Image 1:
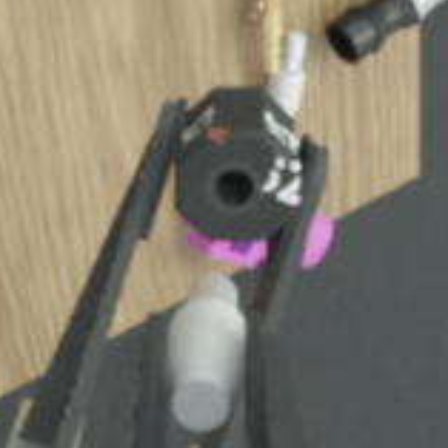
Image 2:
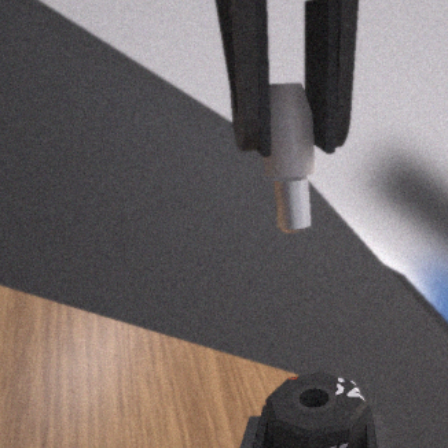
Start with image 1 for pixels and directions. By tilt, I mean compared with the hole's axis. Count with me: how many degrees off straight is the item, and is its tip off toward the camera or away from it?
4 degrees, away from the camera.
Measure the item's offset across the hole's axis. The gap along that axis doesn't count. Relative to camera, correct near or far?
Far
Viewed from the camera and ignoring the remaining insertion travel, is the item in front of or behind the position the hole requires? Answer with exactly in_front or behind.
in_front
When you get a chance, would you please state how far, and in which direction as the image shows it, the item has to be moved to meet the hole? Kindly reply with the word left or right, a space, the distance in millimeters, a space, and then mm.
right 3.0 mm
